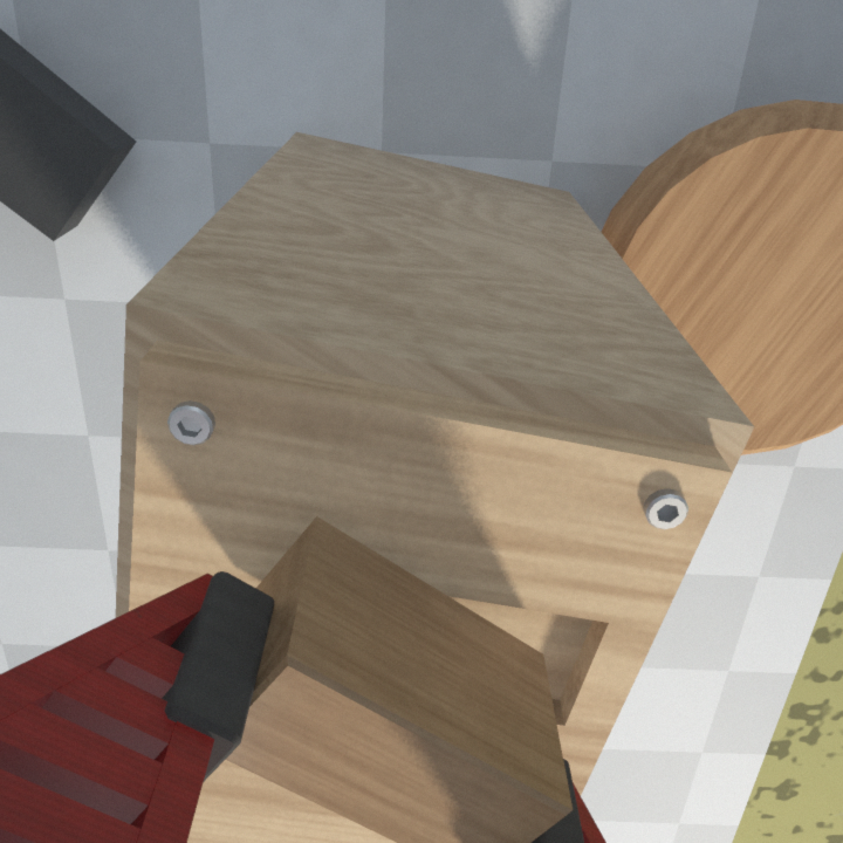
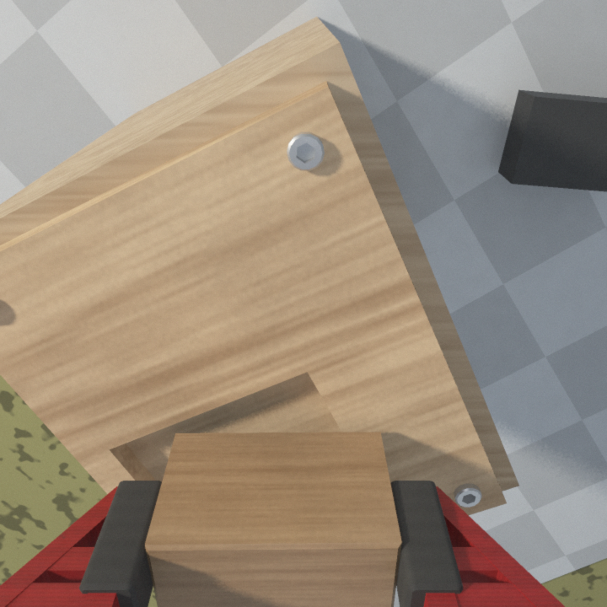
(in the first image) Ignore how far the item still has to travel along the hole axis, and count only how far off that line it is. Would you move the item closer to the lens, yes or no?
No
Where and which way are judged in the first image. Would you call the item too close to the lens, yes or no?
Yes
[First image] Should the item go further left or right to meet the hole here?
right
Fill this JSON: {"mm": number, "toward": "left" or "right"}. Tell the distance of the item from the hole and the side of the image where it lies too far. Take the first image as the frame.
{"mm": 5, "toward": "left"}
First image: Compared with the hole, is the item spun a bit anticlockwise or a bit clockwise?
clockwise
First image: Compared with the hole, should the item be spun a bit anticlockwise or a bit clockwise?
anticlockwise
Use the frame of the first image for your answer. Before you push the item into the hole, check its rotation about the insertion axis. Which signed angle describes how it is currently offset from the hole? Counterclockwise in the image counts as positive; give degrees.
-26°
